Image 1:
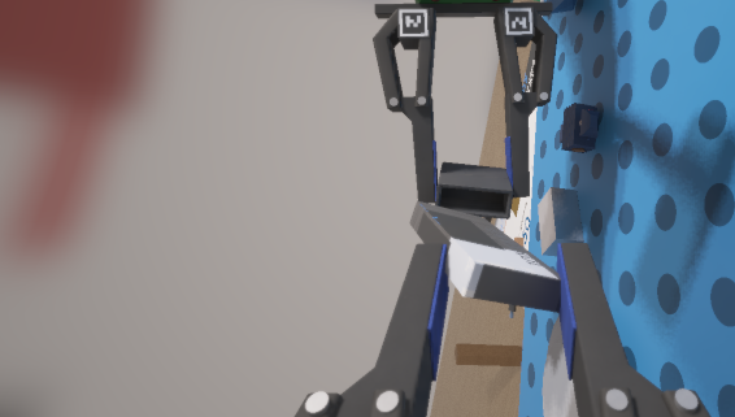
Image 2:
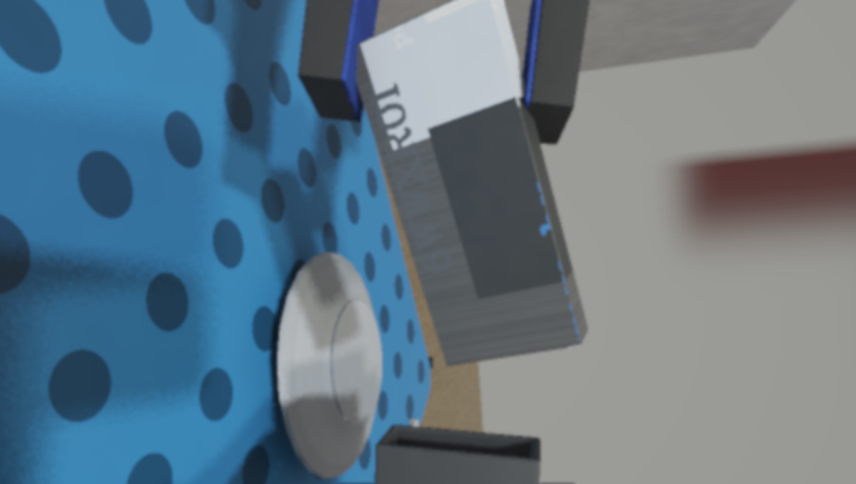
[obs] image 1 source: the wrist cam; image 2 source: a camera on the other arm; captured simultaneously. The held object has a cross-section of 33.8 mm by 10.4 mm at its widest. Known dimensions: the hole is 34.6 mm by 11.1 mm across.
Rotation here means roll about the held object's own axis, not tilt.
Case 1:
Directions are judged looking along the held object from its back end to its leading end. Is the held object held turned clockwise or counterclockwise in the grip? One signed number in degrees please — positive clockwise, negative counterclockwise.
20
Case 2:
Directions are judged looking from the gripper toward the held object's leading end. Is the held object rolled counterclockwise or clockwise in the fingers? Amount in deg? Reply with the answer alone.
clockwise, 20 deg
